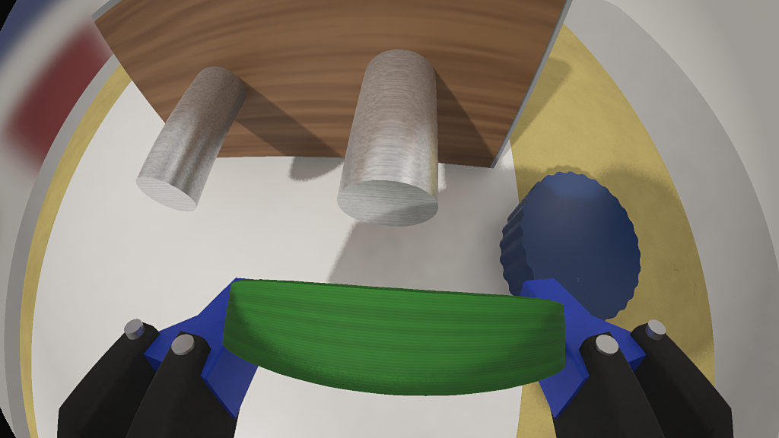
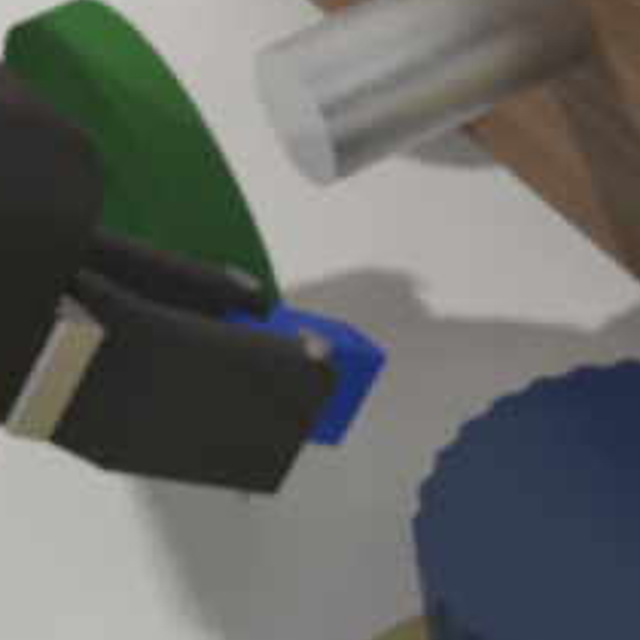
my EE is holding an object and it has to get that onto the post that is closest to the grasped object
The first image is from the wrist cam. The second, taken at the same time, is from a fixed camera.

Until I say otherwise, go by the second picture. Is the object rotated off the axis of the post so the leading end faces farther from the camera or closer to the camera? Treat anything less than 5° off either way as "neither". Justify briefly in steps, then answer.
If it were straight, the object would be seen about 74° from end-on
It's seen about 74° from end-on
Its back end leans 74 - 74 = 0°
Answer: neither

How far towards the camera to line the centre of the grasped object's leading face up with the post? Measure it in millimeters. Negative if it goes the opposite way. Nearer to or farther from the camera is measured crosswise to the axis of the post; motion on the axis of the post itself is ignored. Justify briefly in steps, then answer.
The second picture: leading end at (175, 206), post at (294, 118)
The first picture: leading end at (396, 313), post at (387, 207)
Let g be the gap along the axis, d the offset away from the second picture's camera, and s the offset downward in the second picture
s ≈ 3.9 mm
In the second picture it looks 19.3 mm out along the axis: 0.94 g + 0.33 d = 19.3
In the first picture it looks 3.5 mm across the axis (right is positive): -0.73 d + 0.68 s = 3.5
Solving: g = 20.9 mm, d = -1.2 mm
Answer: -1.2
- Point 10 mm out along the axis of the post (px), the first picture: (382, 254)
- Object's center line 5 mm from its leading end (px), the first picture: (394, 340)
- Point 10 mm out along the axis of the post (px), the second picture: (230, 147)
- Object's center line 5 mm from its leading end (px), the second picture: (141, 221)
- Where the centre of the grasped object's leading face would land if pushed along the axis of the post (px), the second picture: (309, 143)
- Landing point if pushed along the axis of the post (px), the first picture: (403, 213)

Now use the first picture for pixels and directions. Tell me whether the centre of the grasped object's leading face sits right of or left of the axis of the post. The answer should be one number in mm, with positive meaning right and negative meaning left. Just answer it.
+3.4

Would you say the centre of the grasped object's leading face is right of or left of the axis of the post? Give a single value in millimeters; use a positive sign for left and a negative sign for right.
-3.4
